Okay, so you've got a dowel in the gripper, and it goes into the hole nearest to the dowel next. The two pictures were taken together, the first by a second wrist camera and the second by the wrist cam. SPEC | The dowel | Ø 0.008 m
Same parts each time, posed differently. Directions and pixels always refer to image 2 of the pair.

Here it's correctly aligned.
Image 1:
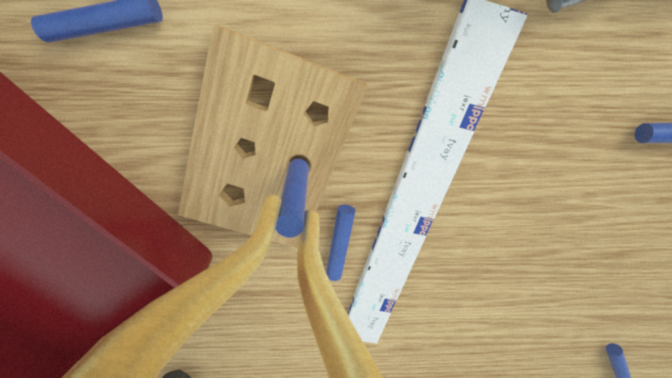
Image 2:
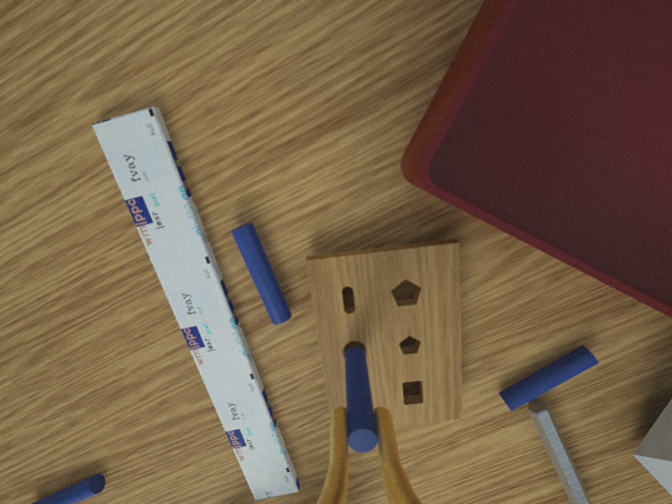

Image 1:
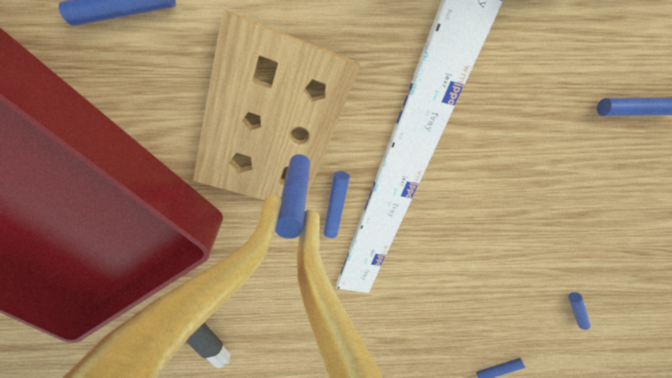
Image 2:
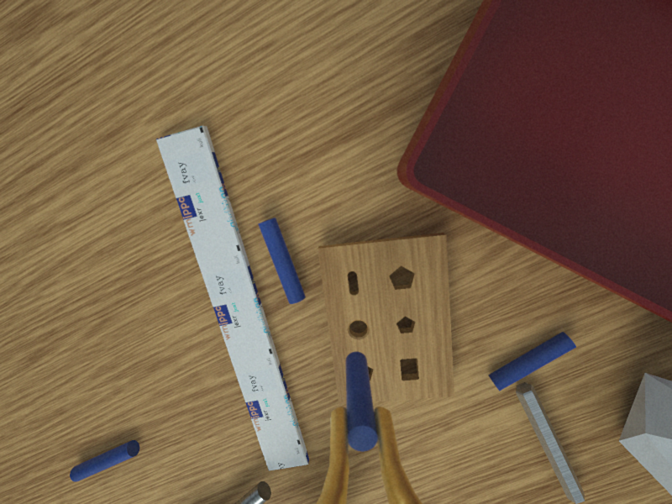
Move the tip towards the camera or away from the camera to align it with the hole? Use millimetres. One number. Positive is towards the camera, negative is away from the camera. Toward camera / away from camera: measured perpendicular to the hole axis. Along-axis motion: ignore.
0.9
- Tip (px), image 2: (356, 361)
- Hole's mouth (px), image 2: (358, 329)

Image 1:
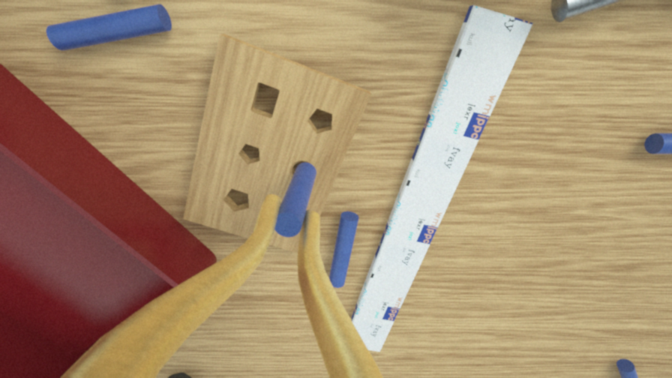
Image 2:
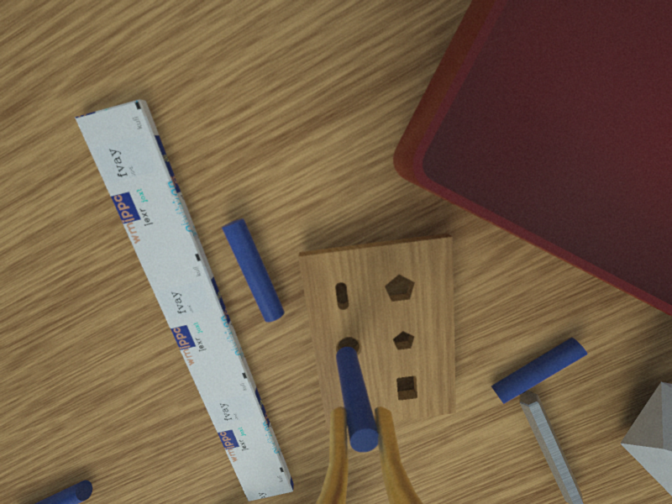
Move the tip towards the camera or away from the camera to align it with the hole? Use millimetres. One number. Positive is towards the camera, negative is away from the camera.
1.7
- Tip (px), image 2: (346, 356)
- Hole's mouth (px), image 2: (348, 348)

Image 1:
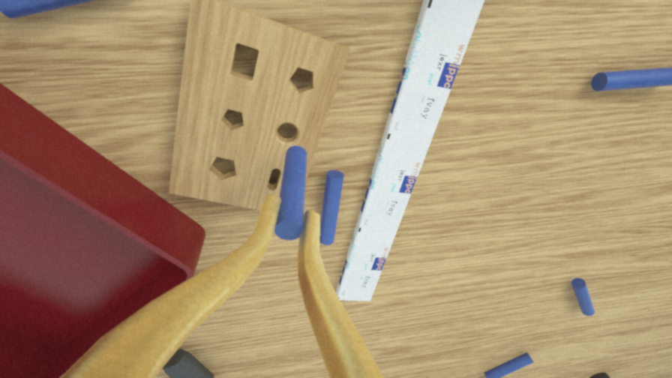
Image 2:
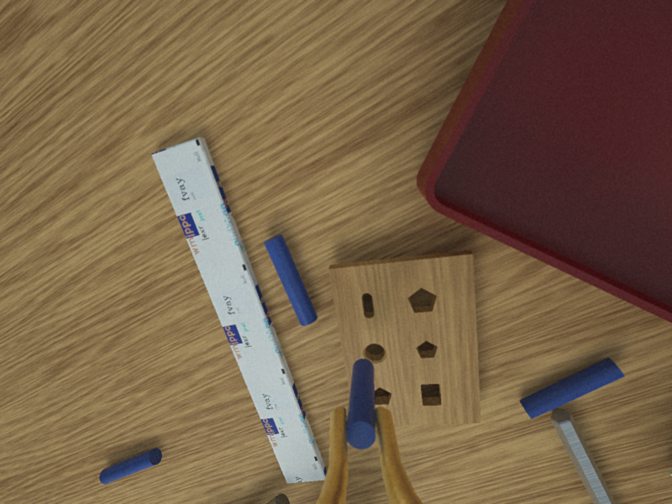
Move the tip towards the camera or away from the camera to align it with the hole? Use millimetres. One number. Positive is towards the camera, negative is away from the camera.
-1.5
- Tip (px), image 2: (363, 368)
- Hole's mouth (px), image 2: (374, 353)

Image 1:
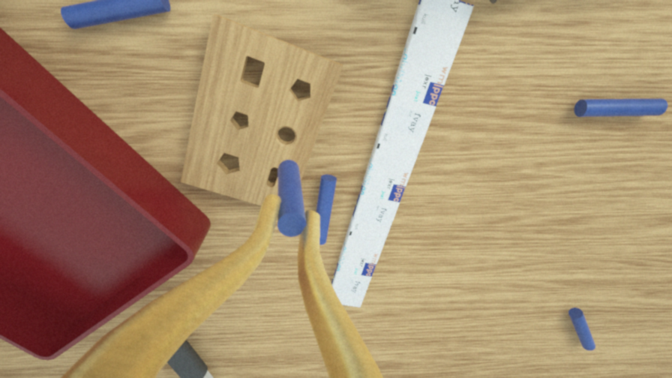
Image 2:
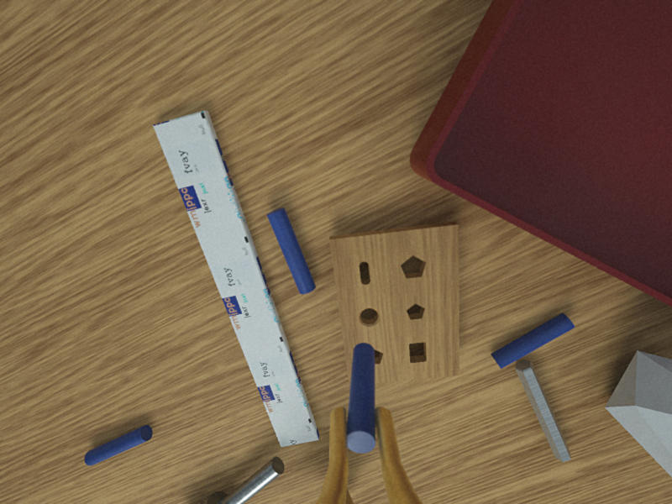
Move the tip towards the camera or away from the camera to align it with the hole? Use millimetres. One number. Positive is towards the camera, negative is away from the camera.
-2.7
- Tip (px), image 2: (363, 351)
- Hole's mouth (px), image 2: (369, 317)

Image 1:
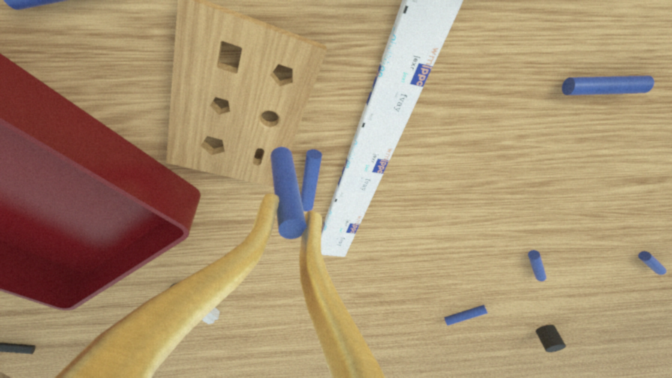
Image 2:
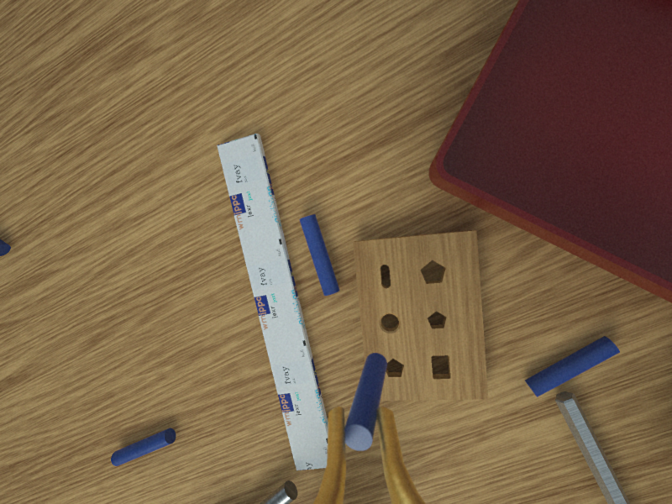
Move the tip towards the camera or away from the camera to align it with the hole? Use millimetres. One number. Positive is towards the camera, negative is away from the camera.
6.0
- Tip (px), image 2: (376, 362)
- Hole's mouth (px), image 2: (389, 323)
